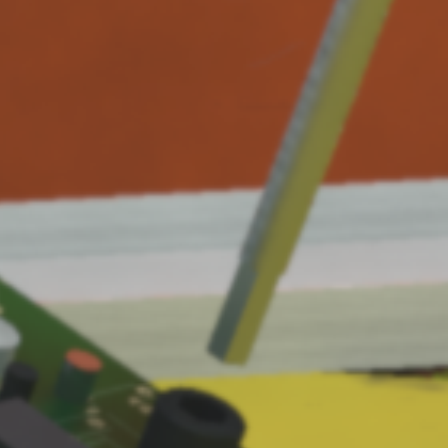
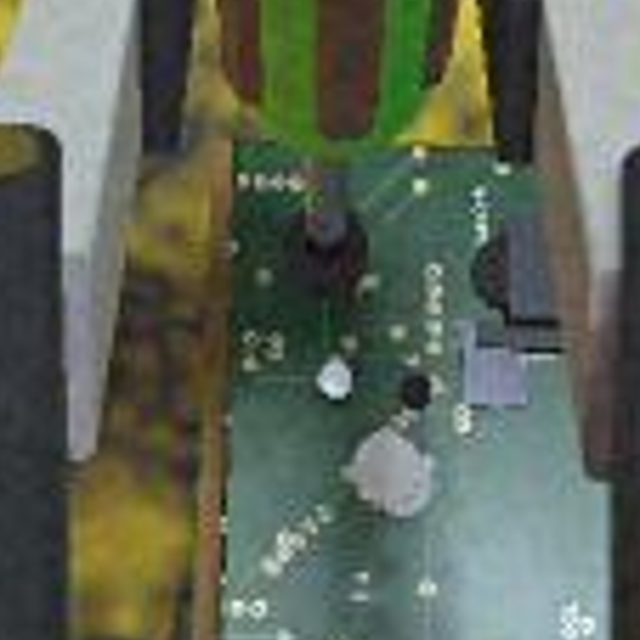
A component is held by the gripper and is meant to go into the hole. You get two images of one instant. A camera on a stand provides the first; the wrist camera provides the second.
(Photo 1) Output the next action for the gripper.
It's lined up and straight, so slide it straight in.

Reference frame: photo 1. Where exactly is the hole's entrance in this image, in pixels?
[203, 409]

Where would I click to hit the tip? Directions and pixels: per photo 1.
[226, 355]

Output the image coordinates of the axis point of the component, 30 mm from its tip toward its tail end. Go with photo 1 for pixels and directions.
[336, 73]

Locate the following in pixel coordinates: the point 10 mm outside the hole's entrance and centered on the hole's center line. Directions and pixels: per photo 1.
[238, 319]

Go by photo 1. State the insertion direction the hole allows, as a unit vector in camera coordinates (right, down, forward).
[-0.26, 0.86, 0.45]

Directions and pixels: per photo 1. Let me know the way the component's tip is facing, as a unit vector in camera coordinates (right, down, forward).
[-0.25, 0.86, 0.45]

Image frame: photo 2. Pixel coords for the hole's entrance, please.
[326, 242]

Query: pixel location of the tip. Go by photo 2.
[325, 225]

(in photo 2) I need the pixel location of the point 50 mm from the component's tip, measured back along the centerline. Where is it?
[329, 64]

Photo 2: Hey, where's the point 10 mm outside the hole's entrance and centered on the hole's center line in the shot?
[327, 216]

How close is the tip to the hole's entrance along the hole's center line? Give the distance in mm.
6.1 mm

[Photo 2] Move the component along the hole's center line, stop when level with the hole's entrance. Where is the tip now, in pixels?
[325, 241]

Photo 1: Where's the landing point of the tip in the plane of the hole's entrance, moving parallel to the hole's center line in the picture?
[205, 410]
